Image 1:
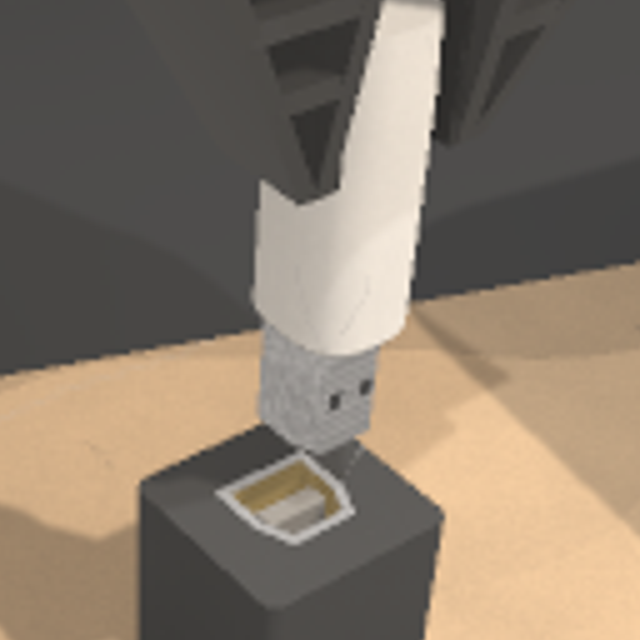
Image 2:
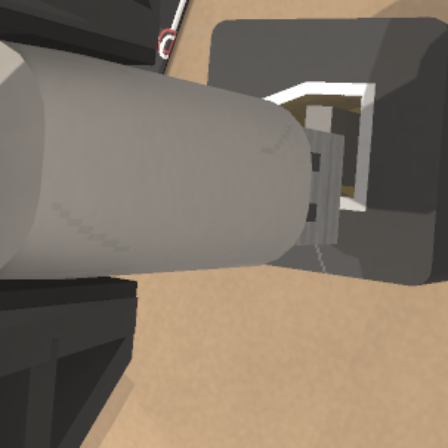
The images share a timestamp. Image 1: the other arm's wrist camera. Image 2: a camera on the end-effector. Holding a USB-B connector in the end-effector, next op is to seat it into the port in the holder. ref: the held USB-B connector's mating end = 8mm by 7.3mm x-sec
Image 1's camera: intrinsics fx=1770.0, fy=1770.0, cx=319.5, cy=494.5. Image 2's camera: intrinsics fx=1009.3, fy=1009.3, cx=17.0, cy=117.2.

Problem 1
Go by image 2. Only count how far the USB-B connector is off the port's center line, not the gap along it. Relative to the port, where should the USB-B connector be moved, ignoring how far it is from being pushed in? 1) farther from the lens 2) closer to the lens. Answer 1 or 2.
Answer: 1
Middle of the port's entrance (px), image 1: [291, 499]
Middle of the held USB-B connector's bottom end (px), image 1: [317, 423]
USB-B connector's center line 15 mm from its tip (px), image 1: [331, 284]
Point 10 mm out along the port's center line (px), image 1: [299, 413]
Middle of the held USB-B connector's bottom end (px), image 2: [294, 185]
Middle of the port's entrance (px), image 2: [312, 143]
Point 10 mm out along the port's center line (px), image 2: [262, 134]
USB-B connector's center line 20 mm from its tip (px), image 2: [165, 174]
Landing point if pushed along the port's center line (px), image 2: [325, 188]
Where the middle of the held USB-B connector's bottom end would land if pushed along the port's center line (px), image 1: [312, 476]

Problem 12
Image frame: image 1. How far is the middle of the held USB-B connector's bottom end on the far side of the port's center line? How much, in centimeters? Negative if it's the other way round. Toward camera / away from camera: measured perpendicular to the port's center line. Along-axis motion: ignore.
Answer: 0.34

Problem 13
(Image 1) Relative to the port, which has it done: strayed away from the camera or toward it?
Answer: away
